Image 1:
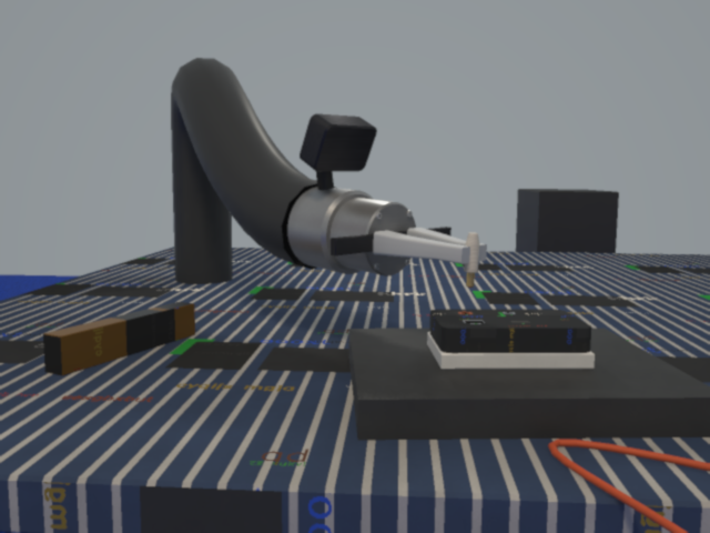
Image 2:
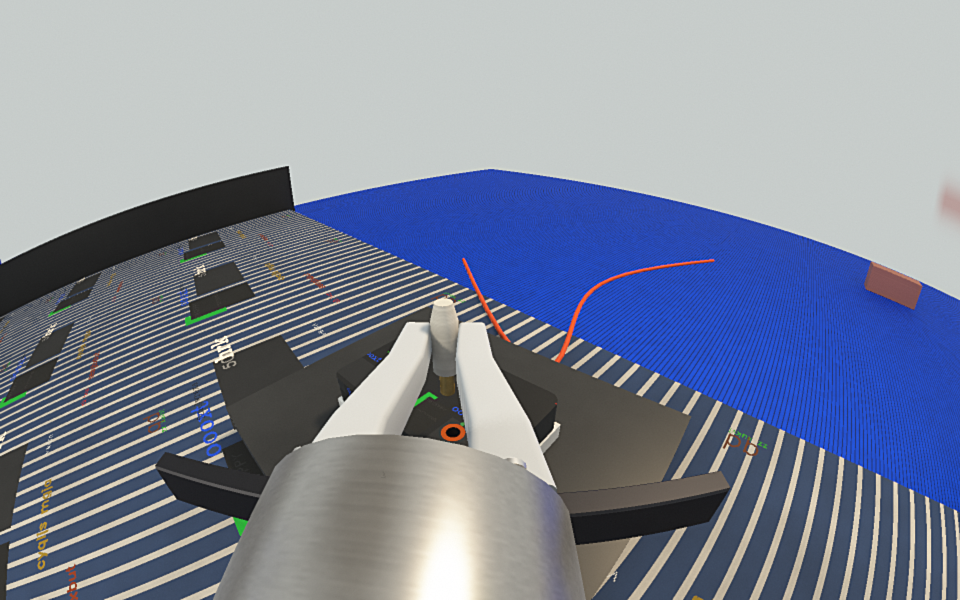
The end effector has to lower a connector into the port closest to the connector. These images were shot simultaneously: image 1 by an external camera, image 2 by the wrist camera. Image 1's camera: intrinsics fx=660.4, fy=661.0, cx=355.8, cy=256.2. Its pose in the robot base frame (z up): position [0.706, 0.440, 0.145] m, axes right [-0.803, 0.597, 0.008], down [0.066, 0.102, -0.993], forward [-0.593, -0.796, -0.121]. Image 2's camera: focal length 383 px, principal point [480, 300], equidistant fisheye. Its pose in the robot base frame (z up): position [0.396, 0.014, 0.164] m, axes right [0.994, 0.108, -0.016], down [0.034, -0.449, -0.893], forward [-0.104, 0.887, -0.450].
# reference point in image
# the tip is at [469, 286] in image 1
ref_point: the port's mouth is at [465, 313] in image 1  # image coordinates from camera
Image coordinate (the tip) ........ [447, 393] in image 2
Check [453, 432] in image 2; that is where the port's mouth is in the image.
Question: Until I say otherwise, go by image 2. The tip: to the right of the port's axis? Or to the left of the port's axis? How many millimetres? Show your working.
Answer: Tip at [447, 393], port at [453, 432]
Gap along the axis ≈ 19.0 mm
Pushed straight in, it lands at [451, 427]
Its miss has a component of 1.6 px to the left
Scale that way ≈ 2.46 px/mm
Offset = 1.6 / 2.46 = 0.7 mm
Answer: 0.7 mm left
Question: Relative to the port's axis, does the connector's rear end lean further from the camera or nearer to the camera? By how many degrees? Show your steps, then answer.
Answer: Tip at [447, 393]
30 mm back along its center line: [444, 323]
If it were straight, that would be at [442, 325]
The difference has a component of 2.2 px further from the camera
At about 1.48 px/mm, that's 2.2 / 1.48 = 1.5 mm
Its rear end leans asin(1.5 / 30) = 3° that way, so its tip points nearer to the camera
Answer: 3 degrees further
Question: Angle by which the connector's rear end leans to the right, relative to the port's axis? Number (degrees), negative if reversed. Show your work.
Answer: Tip at [447, 393]
30 mm back along its center line: [444, 323]
If it were straight, that would be at [442, 325]
The difference has a component of 2.0 px to the right
At about 2.95 px/mm, that's 2.0 / 2.95 = 0.7 mm
Its rear end leans asin(0.7 / 30) = 1° that way, so its tip points to the left
Answer: +1
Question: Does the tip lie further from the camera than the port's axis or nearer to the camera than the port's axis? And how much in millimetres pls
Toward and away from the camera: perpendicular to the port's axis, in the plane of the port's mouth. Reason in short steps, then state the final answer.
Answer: Image 2: tip at [447, 393], port at [453, 432]
Image 1: tip at [469, 286], port at [465, 313]
Let g be the gap along the axis, d the offset away from image 2's camera, and s the offset to the right in image 2
s ≈ -0.7 mm
In image 2 it looks 15.1 mm out along the axis: 0.69 g + 0.72 d = 15.1
In image 1 it looks 18.4 mm out along the axis: 0.98 g - 0.1 d - 0.17 s = 18.4
Solving: g = 18.9 mm, d = 2.8 mm
Answer: 2.8 mm further
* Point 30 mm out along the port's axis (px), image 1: [466, 270]
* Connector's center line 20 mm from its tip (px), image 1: [471, 258]
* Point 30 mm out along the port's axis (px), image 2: [448, 374]
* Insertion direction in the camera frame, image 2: [0.02, 0.89, 0.45]
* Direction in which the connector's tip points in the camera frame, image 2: [0.00, 0.92, 0.40]
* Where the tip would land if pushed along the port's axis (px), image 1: [469, 313]
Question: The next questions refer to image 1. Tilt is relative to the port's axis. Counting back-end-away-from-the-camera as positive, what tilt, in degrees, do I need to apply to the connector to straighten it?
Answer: 3 degrees
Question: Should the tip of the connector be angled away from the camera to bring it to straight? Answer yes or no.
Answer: no
